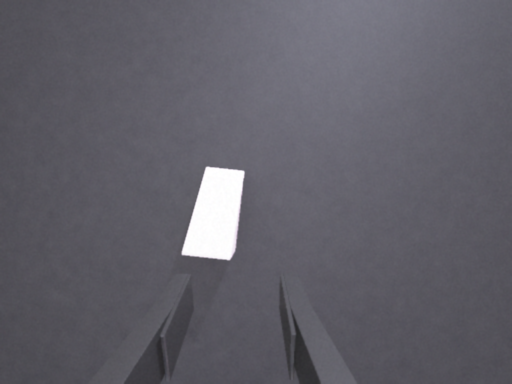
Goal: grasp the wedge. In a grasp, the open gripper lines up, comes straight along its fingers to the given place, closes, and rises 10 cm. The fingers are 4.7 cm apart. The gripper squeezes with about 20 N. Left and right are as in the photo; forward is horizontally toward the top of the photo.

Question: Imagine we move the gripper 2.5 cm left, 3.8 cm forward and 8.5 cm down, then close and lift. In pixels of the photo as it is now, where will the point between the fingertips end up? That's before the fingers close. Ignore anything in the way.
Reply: [215, 219]

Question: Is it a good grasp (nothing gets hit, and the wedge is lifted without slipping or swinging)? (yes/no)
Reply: yes
